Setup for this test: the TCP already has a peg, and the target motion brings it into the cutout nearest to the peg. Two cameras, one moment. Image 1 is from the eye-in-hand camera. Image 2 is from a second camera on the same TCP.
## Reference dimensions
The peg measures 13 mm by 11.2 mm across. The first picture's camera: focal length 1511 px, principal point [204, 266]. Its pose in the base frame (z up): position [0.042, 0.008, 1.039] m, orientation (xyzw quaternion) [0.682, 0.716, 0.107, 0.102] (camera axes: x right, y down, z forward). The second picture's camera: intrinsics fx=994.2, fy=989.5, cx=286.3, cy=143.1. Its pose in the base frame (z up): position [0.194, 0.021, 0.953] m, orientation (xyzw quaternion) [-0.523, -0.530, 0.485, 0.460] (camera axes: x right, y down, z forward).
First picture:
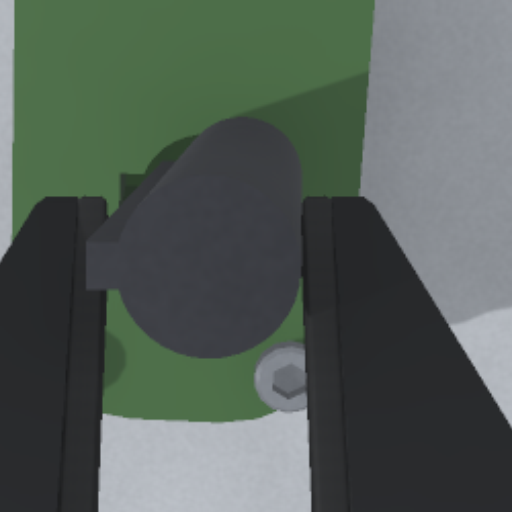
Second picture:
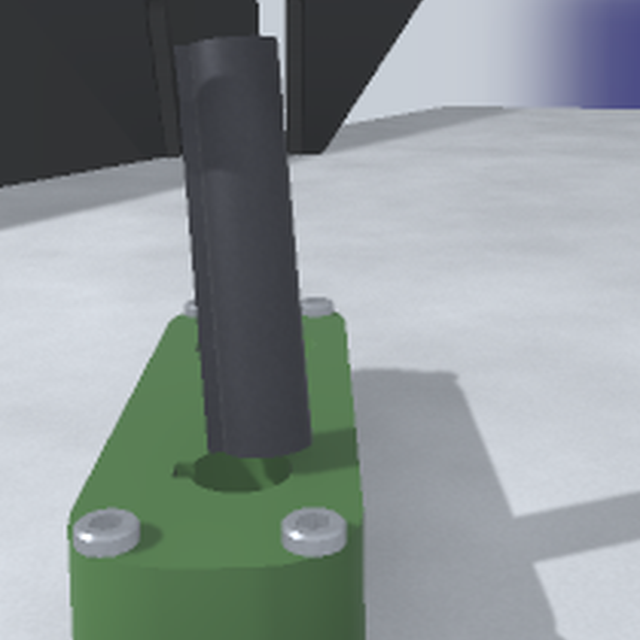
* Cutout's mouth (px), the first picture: [205, 200]
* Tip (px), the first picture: [241, 177]
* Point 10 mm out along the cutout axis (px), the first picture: [205, 228]
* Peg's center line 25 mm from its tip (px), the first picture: [228, 212]
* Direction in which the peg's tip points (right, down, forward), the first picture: [0.06, -0.17, 0.98]
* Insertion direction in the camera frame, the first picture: [0.00, -0.29, 0.96]
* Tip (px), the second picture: [268, 444]
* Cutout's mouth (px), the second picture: [240, 469]
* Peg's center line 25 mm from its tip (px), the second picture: [250, 245]
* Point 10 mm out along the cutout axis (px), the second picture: [238, 390]
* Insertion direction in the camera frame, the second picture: [0.02, 0.99, 0.11]
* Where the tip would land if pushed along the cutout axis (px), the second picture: [268, 459]
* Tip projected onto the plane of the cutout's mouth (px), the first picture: [241, 172]
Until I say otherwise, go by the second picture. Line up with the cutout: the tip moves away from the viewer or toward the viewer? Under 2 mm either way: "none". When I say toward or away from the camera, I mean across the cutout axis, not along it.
Toward
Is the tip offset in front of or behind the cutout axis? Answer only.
Behind
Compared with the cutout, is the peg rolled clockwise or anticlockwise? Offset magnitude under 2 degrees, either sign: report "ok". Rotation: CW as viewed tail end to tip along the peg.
Anticlockwise
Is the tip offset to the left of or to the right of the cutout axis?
Right
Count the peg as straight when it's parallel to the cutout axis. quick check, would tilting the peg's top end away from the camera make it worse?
yes
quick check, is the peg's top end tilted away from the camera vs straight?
yes
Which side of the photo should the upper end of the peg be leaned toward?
The right.
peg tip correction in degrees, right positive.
-3
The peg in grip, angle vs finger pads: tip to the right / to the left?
Right
